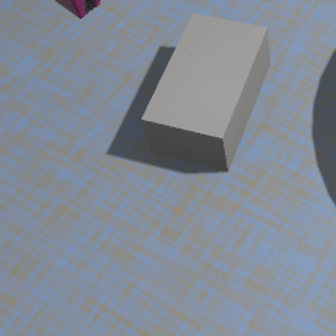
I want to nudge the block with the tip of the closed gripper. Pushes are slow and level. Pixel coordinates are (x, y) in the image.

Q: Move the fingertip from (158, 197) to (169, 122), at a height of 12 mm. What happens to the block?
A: It slides, and turns clockwise by about 20° (seen from above).
